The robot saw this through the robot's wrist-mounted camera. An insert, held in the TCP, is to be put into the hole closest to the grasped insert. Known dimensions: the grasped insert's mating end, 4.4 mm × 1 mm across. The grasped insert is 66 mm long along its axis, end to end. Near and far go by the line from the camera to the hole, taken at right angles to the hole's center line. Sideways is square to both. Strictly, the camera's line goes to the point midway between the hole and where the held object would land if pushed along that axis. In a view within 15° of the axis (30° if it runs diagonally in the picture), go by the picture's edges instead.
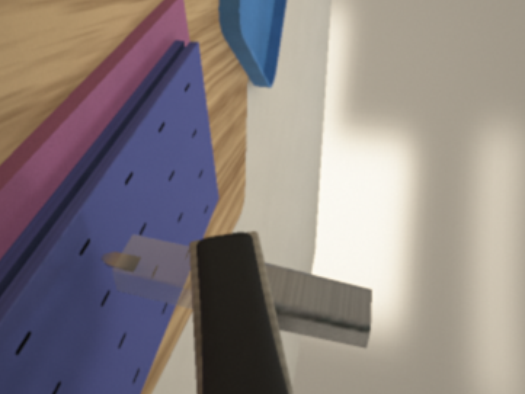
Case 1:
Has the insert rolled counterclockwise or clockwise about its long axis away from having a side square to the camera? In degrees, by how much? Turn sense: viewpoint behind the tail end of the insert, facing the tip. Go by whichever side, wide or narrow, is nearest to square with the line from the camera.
Unclear from this view: somewhere between 42° clockwise and 5° clockwise. I'd look again from closer, or from another side.
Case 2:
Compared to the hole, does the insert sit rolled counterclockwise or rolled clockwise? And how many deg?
Hard to tell from this view: somewhere between 19° clockwise and 18° counterclockwise. A closer look or another angle would help.
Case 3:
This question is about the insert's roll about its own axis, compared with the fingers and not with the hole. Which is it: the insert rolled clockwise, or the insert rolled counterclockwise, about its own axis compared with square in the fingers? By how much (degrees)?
Can't tell exactly from this view: probably between 18° clockwise and 19° counterclockwise. I'd look again from closer, or from another side.
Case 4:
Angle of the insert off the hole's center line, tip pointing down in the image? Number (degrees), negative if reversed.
-1
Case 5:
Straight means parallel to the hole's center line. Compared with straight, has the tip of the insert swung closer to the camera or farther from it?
closer
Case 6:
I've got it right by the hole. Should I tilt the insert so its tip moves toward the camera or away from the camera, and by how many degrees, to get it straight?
Tip away from the camera, 2°
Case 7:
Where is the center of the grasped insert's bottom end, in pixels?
[102, 256]
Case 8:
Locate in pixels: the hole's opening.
[85, 247]
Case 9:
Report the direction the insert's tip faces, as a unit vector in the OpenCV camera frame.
[-0.97, -0.13, 0.22]
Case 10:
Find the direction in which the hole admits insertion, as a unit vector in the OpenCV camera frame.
[-0.97, -0.09, 0.24]
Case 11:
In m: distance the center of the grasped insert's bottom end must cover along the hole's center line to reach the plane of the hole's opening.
0.0060 m
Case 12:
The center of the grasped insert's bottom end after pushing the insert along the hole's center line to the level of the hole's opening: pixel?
[81, 252]
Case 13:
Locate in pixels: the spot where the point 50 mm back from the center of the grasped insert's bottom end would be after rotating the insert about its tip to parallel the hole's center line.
[298, 296]
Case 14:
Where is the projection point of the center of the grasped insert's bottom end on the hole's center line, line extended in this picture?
[105, 251]
